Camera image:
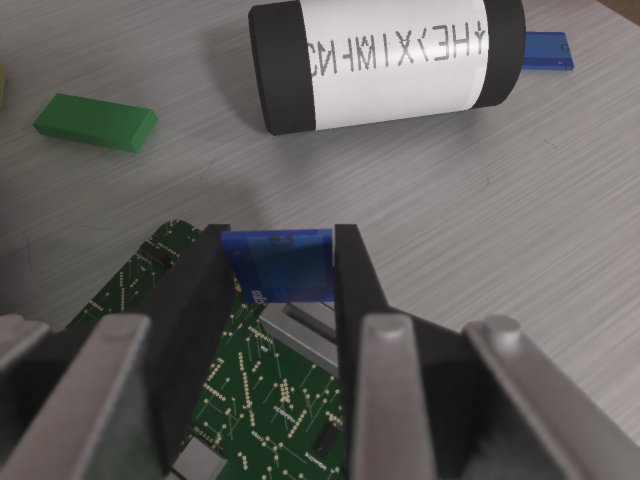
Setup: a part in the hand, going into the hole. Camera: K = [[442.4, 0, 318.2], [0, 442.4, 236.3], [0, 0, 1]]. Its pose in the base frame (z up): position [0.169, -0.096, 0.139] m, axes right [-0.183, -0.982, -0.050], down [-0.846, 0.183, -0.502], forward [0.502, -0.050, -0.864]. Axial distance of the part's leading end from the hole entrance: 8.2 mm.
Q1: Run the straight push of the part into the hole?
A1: Not yet. Swing the part's tail end 3.8° toward the camera, pivoting on its leading end. Twist it 33.1° clockwise, as seen from its tail end. Shift the part 6.5 mm right and 7.3 mm toward the camera. Then push it straight in.
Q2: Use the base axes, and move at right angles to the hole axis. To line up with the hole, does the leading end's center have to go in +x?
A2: no
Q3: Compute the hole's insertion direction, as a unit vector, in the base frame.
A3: [0.00, 0.00, -1.00]
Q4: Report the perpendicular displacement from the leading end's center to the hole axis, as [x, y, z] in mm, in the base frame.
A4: [-7.1, -6.7, 0.0]
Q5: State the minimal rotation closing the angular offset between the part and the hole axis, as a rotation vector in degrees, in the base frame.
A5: [-1, -4, 0]
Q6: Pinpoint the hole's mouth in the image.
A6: (321, 329)
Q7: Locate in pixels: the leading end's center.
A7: (290, 299)
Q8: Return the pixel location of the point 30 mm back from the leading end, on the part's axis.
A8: (277, 238)
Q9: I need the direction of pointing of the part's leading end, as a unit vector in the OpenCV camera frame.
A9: [0.05, 0.56, 0.83]
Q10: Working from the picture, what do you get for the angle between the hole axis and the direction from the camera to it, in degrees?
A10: 18.5°
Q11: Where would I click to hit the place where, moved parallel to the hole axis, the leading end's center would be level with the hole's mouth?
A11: (293, 310)
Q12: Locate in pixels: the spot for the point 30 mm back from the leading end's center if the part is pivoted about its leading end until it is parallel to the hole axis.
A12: (276, 246)
